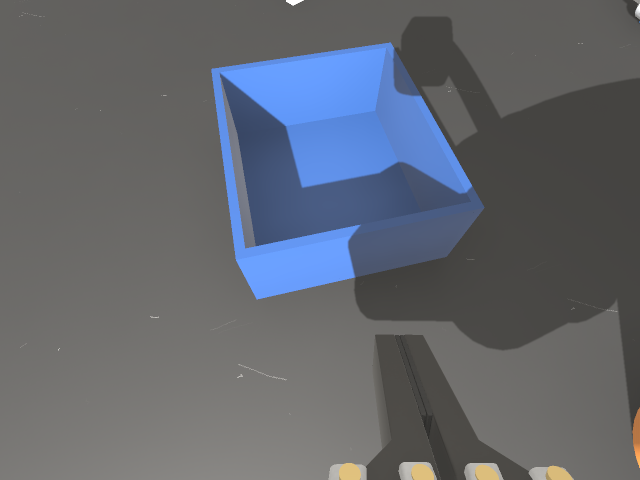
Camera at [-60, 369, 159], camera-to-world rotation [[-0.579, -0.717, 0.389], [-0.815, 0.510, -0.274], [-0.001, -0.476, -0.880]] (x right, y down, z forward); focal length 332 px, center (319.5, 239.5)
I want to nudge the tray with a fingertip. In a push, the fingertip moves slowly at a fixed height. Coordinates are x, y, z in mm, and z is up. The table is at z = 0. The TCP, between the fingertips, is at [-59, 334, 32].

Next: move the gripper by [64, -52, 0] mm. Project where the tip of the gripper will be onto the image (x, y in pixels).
[389, 176]

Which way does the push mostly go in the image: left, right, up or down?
up

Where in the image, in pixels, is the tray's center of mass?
[328, 169]

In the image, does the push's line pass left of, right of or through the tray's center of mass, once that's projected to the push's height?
Right of it

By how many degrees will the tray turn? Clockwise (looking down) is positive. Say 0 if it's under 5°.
-15
